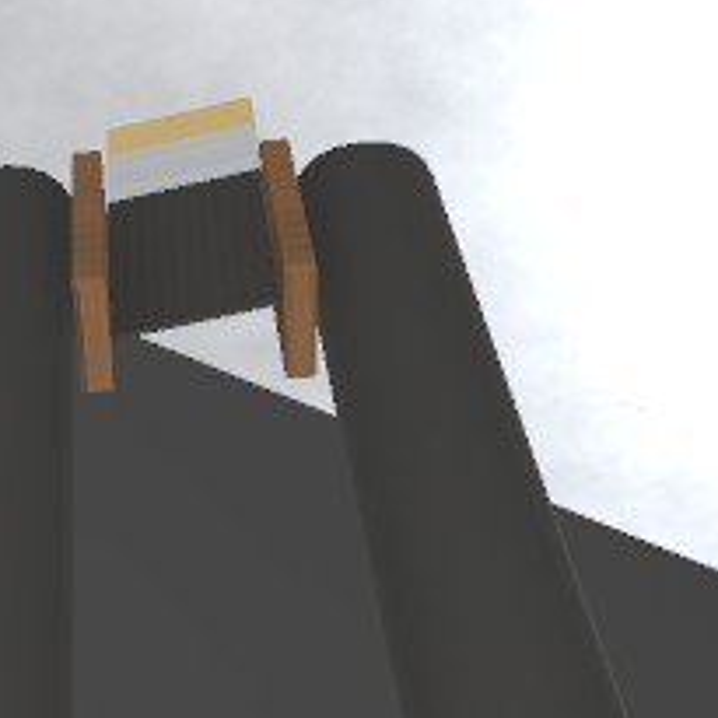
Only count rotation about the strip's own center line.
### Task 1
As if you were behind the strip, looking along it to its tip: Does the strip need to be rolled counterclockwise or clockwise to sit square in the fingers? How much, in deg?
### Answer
13° clockwise
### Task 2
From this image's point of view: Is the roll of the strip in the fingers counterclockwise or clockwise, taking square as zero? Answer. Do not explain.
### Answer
counterclockwise
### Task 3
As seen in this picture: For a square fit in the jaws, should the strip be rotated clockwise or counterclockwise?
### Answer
clockwise
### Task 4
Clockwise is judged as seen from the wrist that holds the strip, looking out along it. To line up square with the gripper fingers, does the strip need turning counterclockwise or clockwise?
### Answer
clockwise
